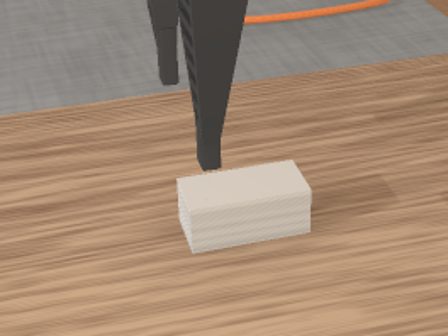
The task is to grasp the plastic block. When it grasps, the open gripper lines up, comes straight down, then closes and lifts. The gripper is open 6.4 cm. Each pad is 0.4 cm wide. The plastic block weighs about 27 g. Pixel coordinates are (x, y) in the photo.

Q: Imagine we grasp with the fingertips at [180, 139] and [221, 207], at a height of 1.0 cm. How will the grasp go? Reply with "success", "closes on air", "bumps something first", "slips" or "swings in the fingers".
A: bumps something first
